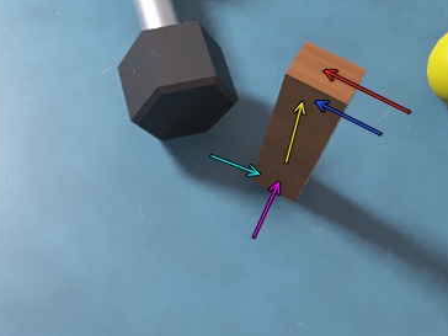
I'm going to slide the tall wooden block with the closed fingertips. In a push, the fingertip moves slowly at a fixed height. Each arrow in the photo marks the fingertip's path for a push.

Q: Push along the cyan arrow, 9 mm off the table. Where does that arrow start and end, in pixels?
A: From [211, 155] to [258, 173]

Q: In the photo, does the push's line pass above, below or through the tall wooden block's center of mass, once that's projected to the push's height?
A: Below it

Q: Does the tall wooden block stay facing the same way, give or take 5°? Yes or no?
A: No
